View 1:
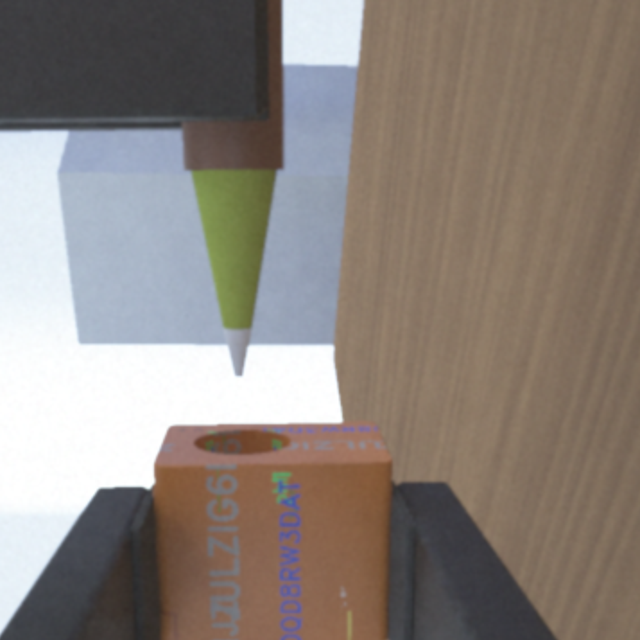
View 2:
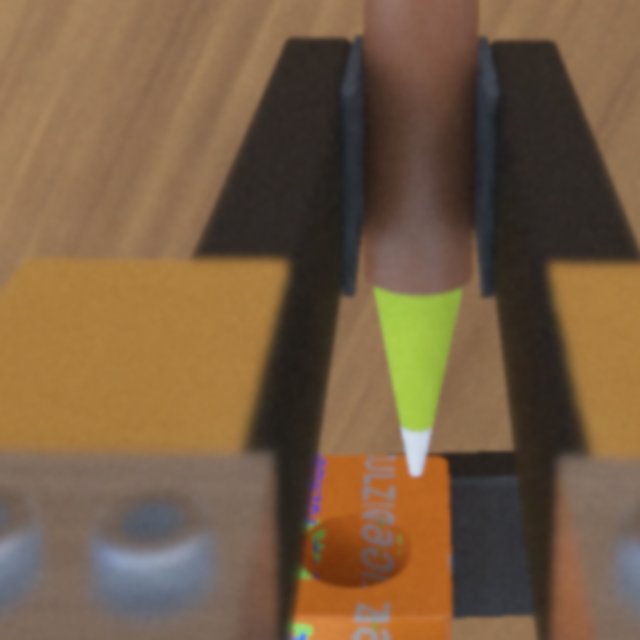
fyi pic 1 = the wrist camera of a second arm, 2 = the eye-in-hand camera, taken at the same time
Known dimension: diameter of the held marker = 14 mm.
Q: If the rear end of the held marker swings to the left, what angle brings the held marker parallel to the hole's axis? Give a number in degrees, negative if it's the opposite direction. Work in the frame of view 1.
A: 0
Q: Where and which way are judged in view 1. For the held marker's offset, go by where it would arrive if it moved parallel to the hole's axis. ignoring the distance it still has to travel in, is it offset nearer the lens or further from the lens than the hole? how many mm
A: nearer the lens, 8.2 mm
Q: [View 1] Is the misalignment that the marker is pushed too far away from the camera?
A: No
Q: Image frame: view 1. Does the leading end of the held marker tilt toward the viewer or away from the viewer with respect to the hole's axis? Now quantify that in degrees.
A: 0°
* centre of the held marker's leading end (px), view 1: (238, 377)
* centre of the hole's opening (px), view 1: (242, 441)
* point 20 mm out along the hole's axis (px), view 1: (239, 314)
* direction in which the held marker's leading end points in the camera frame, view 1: [0.01, 0.96, 0.29]
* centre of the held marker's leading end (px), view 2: (416, 472)
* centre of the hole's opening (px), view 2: (354, 549)
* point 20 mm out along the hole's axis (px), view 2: (354, 417)
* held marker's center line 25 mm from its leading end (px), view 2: (418, 300)
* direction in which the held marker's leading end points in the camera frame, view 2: [-0.01, 0.97, 0.24]
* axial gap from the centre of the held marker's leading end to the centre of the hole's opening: 12.0 mm
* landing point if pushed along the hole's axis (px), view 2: (415, 550)
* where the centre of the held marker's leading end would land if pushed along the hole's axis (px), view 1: (240, 455)
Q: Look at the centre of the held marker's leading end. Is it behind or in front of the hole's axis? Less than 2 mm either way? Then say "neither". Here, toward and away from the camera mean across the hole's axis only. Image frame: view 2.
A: neither
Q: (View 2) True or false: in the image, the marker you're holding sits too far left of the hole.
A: False
